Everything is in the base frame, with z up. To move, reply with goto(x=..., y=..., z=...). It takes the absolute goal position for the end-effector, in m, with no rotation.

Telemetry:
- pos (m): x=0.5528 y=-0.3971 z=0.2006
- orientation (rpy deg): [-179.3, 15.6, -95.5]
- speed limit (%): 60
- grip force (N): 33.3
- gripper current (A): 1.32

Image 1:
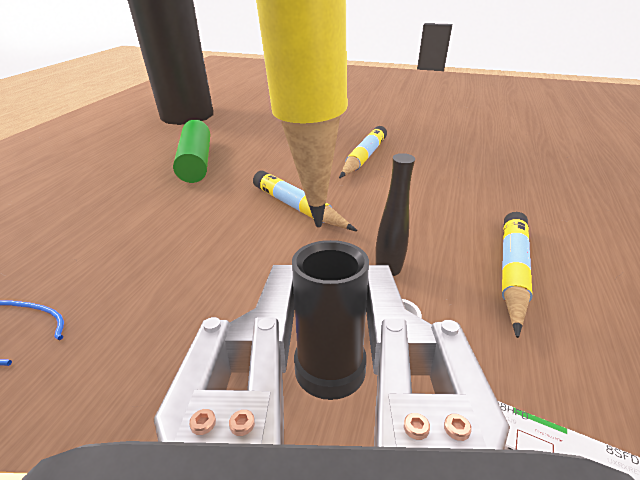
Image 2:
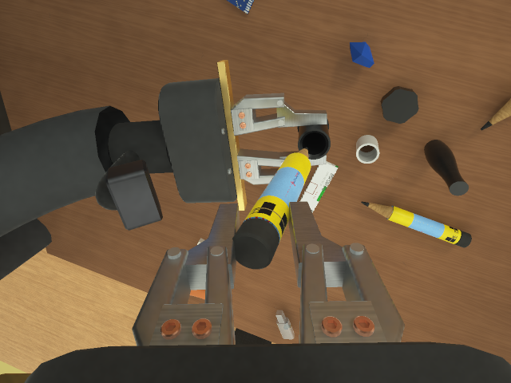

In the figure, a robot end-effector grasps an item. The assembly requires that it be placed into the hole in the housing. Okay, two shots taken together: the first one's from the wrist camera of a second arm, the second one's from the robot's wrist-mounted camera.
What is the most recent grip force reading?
33.3 N
